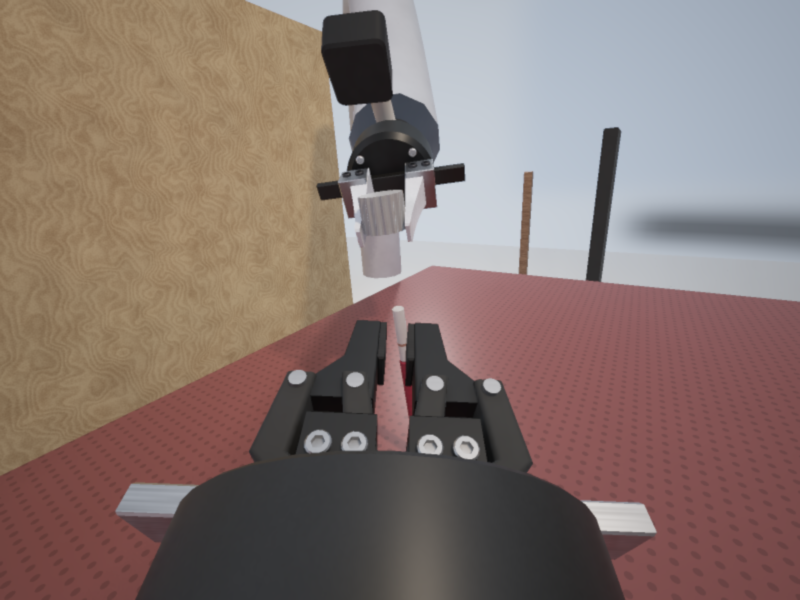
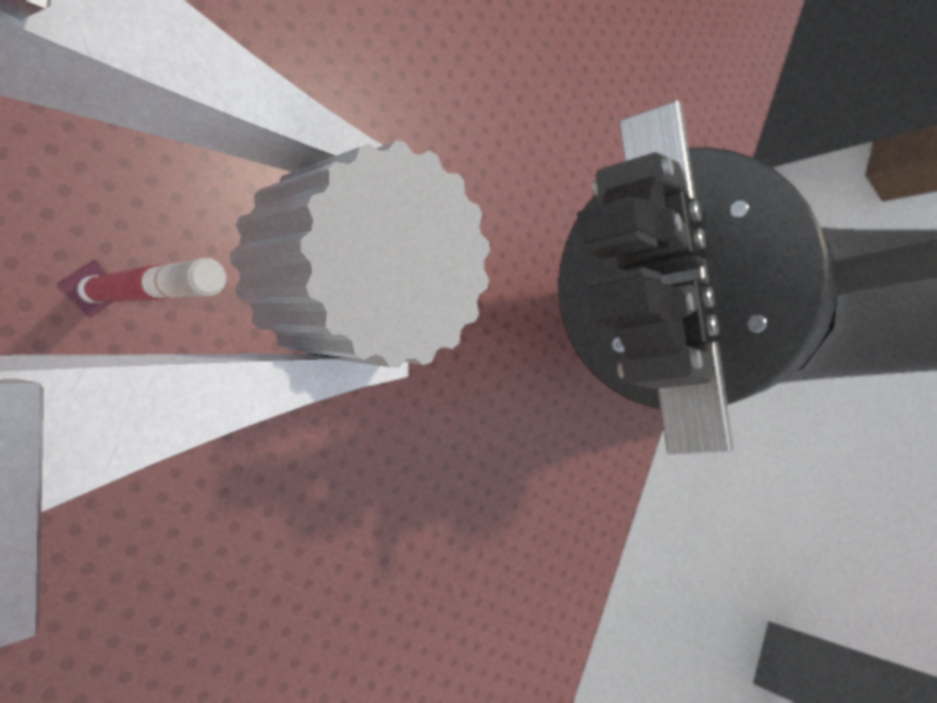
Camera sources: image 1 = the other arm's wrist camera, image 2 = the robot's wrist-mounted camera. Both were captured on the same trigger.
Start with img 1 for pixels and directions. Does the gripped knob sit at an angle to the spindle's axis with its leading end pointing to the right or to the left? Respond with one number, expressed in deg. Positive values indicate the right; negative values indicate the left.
0.2
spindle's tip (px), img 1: [397, 307]
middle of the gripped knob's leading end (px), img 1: [385, 230]
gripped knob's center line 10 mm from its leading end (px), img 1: [382, 211]
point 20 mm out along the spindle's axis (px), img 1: [392, 275]
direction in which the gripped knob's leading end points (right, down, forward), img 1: [0.14, 0.92, 0.38]
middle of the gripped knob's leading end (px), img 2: [322, 264]
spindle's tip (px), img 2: [208, 276]
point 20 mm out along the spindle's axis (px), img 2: [248, 272]
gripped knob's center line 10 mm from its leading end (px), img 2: [361, 260]
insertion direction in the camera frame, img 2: [-0.63, -0.05, 0.77]
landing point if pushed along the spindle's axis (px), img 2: [208, 277]
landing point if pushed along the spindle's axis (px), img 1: [397, 307]
